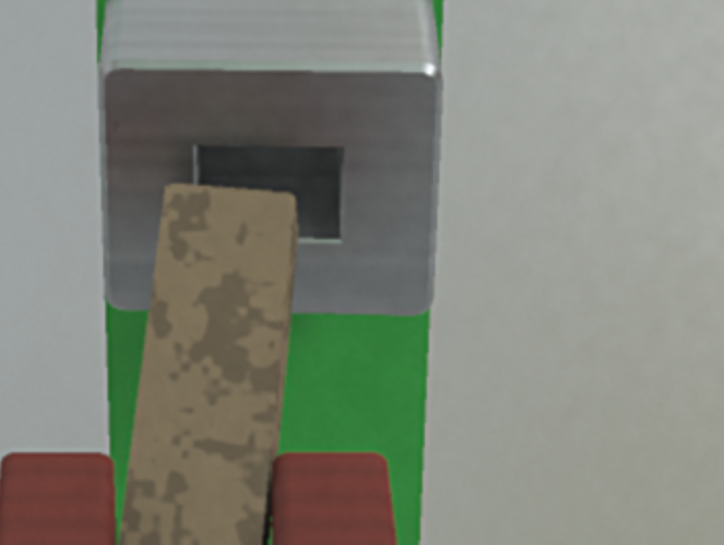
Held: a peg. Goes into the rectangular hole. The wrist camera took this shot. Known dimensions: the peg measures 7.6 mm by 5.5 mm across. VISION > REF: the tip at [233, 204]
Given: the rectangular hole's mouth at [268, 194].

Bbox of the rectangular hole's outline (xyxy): [196, 147, 342, 240]
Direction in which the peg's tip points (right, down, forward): [0.14, -0.83, 0.55]
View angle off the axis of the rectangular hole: 34.8°
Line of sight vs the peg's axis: 66.2°
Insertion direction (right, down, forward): [0.06, -0.42, 0.90]
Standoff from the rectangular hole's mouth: 1.7 mm
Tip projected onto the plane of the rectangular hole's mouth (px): [233, 188]
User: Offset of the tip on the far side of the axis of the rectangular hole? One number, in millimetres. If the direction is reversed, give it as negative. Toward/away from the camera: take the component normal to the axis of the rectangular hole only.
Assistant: -0.4
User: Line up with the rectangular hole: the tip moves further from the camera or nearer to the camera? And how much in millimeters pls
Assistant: Further, 0.4 mm
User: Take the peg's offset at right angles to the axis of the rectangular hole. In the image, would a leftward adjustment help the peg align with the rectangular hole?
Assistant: No
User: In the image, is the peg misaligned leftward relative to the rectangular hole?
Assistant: Yes
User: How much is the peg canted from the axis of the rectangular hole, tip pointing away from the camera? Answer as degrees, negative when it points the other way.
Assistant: -31.0
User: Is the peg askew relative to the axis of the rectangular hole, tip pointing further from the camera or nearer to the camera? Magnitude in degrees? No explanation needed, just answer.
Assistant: Nearer, 31.0°
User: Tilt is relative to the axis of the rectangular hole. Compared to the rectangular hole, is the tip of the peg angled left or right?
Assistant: Right.
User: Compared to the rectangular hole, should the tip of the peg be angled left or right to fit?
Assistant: Left.
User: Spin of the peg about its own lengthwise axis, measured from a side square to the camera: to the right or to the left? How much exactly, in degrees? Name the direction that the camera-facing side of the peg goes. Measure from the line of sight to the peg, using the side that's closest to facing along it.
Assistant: Left, 6.0°
